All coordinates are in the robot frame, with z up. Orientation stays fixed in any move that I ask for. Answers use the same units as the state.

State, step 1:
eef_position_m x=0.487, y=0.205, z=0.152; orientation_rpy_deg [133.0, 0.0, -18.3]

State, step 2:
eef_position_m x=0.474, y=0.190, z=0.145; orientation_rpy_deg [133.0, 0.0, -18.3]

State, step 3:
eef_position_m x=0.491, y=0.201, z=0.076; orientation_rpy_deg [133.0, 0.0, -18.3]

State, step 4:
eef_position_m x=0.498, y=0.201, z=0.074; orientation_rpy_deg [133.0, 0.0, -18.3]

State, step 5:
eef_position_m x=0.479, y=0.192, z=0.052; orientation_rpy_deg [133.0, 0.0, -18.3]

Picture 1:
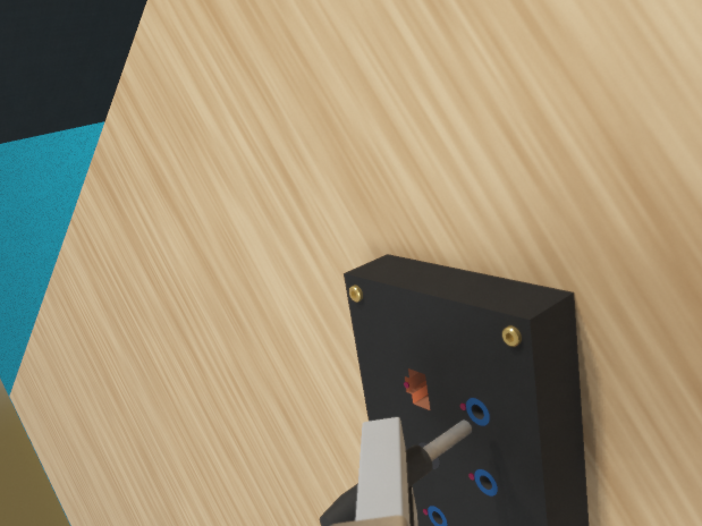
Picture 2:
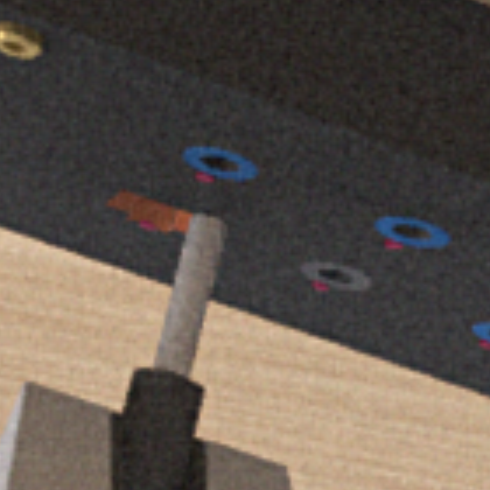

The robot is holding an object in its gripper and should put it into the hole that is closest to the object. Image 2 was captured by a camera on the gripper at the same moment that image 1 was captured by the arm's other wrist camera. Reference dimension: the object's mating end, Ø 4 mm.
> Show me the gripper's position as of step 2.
x=0.474, y=0.190, z=0.145
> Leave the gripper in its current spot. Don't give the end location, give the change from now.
x=0.000, y=0.000, z=0.000
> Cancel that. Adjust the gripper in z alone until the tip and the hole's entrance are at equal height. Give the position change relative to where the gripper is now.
x=0.000, y=0.000, z=-0.007
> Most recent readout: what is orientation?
[133.0, 0.0, -18.3]
